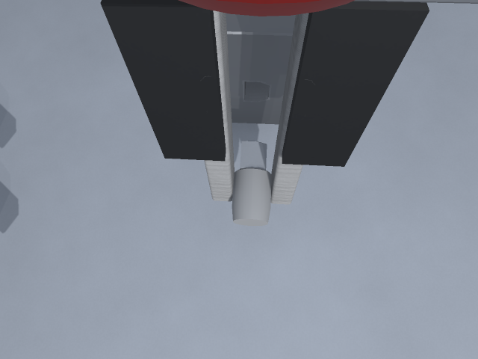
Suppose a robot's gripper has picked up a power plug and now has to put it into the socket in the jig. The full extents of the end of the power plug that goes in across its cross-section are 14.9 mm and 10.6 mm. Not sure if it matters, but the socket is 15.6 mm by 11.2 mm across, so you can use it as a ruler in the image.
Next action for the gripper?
It's lined up and straight, so push it straight in.

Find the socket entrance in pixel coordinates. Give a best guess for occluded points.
(256, 91)

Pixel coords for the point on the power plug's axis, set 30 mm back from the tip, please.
(250, 216)

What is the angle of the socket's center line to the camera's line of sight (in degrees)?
57°

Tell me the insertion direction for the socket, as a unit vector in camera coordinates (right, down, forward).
[0.06, -0.95, 0.30]

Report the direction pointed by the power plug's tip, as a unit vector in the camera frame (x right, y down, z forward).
[0.06, -0.95, 0.31]

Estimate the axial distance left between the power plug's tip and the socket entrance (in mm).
28.1 mm

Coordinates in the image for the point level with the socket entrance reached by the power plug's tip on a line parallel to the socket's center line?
(256, 91)

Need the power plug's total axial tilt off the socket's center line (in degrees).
0°
